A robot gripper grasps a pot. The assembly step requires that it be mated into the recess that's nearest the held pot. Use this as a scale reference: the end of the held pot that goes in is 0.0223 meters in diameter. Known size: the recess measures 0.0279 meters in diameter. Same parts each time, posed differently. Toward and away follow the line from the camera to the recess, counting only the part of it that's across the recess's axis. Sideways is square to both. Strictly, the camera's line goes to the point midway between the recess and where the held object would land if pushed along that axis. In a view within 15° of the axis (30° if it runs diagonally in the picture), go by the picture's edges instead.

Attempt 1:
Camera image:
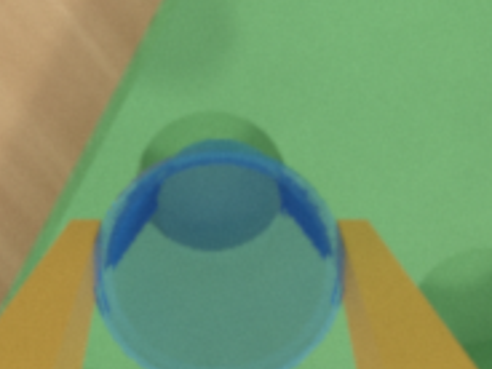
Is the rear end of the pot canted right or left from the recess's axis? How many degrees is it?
0.0 degrees
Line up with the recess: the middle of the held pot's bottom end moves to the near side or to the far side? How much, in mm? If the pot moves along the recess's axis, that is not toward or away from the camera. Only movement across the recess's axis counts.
far side, 4.6 mm
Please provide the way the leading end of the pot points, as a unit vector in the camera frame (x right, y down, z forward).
[-0.02, -0.16, 0.99]

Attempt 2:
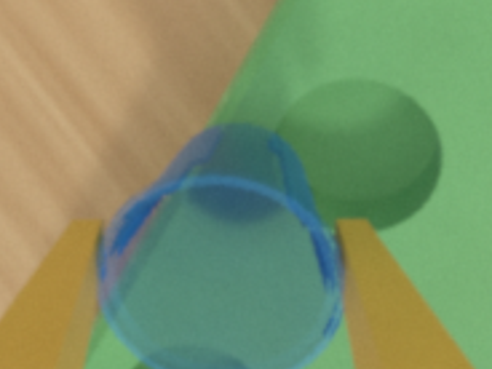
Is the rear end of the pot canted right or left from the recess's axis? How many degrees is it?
right, 1.7 degrees
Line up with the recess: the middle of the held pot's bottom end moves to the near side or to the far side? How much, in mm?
near side, 6.7 mm
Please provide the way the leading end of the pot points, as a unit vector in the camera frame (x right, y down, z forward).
[0.09, -0.35, 0.93]

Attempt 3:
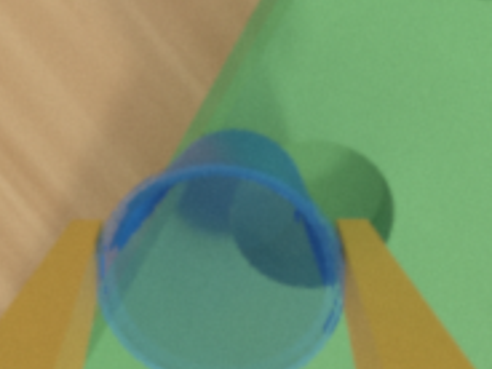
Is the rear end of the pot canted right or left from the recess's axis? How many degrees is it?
left, 5.3 degrees
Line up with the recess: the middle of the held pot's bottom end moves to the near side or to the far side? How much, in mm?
far side, 6.7 mm
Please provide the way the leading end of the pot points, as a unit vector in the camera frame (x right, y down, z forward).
[0.08, -0.27, 0.96]

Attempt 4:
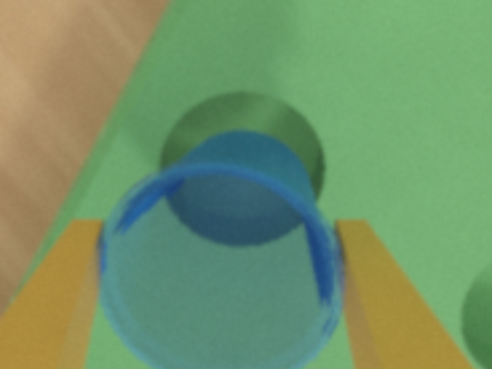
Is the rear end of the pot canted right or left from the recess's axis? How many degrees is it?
left, 8.5 degrees
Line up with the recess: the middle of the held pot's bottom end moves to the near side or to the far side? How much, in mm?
near side, 3.0 mm
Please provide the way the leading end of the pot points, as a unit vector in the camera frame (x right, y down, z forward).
[0.13, -0.26, 0.96]

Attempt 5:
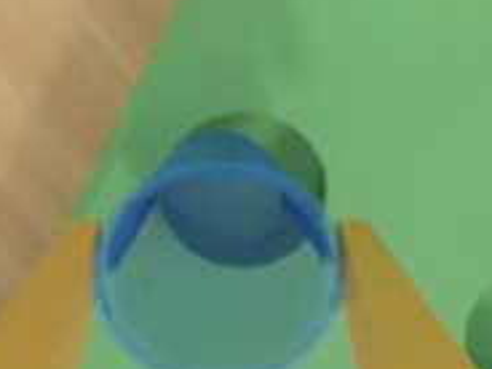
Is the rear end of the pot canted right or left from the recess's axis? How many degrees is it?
0.0 degrees
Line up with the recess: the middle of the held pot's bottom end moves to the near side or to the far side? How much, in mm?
near side, 0.2 mm
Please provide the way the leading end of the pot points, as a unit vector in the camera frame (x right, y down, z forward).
[-0.02, -0.25, 0.97]

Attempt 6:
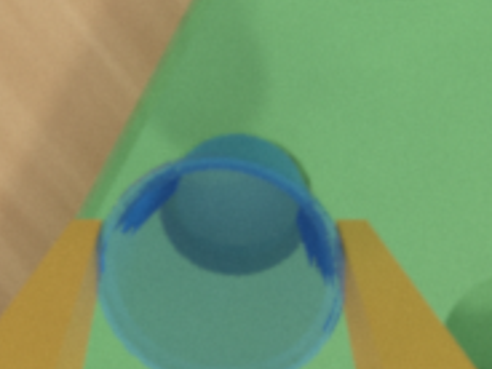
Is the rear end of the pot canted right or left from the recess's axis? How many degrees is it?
left, 6.1 degrees
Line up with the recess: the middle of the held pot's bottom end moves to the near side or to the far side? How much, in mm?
far side, 6.8 mm
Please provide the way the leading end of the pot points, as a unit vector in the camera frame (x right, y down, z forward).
[0.09, -0.21, 0.97]

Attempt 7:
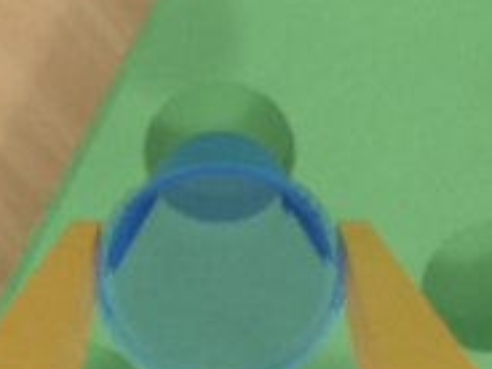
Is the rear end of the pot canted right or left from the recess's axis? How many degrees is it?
0.0 degrees
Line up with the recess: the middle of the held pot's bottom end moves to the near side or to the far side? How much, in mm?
0.0 mm
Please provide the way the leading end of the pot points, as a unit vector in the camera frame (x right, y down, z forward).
[-0.02, -0.25, 0.97]

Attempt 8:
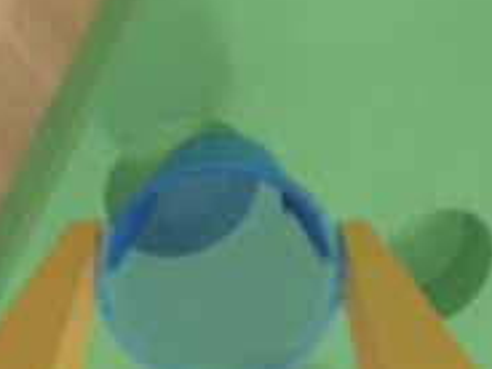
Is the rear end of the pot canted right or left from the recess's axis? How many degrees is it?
left, 12.5 degrees
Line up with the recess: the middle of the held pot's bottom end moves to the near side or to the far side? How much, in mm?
far side, 2.0 mm
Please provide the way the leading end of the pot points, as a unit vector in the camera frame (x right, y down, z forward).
[-0.02, -0.25, 0.97]
